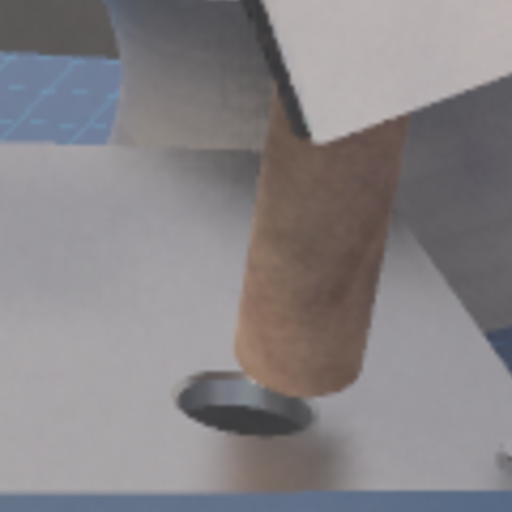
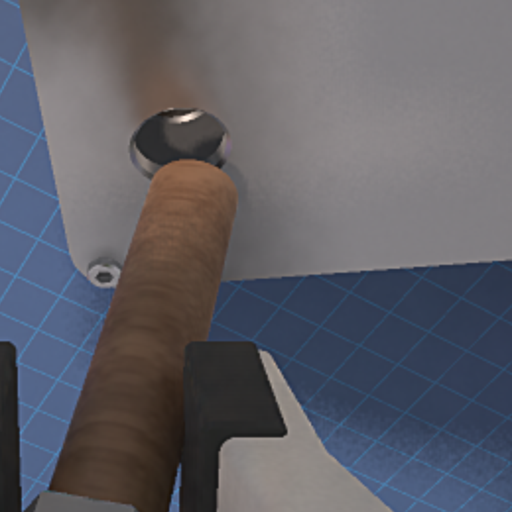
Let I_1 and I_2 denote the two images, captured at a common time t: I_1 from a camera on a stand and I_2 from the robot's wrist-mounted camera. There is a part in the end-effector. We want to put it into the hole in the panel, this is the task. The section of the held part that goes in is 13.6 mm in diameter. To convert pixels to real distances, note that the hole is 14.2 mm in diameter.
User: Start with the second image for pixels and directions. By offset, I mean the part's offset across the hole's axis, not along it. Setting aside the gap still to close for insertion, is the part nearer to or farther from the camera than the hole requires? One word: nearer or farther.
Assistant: farther
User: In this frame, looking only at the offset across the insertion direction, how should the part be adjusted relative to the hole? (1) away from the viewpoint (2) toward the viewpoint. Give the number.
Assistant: 2
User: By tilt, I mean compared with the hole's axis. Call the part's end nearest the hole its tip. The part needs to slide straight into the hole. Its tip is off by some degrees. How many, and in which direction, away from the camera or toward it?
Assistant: 3 degrees, away from the camera.
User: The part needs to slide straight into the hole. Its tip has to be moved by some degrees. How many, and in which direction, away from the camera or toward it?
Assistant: 3 degrees, toward the camera.
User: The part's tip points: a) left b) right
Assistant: b
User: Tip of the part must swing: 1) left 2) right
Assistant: 1
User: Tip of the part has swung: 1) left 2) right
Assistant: 2
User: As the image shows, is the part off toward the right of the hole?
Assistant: Yes
